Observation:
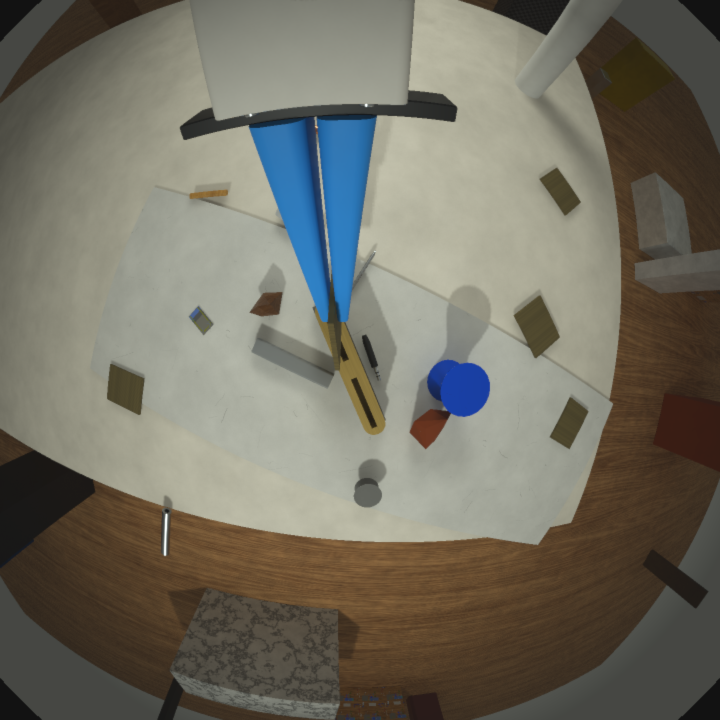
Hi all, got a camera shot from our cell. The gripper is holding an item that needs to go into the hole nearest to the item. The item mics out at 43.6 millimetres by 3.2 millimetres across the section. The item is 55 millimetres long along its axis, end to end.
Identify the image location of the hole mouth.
(335, 334)
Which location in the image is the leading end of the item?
(338, 342)
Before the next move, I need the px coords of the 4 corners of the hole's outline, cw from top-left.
(321, 309), (327, 306), (349, 359), (343, 361)
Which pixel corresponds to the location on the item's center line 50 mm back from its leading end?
(333, 297)
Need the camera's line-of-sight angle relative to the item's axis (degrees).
31.1°
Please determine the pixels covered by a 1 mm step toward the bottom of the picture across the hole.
1.3
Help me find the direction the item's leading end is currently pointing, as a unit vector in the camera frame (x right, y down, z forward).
[0.00, 0.46, 0.89]
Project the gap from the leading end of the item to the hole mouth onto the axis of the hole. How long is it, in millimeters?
Hard to tell when looking along the axis: roughly 14 to 38 mm. A look from the side would help.
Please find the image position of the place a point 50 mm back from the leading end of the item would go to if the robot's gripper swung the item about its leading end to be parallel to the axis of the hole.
(337, 346)
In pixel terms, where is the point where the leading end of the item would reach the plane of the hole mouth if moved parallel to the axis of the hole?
(338, 341)
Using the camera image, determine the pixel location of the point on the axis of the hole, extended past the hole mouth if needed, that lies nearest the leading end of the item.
(334, 334)
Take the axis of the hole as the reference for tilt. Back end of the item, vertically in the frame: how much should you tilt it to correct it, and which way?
33.3°, down
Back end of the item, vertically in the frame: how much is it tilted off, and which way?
33.3°, up
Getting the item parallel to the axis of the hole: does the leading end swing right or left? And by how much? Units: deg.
left, 3.0°
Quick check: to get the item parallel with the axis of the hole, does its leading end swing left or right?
left
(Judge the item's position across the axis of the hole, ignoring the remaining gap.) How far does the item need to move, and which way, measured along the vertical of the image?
5.6 mm toward the top
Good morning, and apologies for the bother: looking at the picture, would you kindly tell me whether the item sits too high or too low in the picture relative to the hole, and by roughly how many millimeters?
Too low, by 5.6 mm
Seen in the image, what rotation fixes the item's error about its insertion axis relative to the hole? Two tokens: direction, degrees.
anticlockwise 23.6
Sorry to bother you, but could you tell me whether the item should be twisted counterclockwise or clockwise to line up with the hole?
Counterclockwise
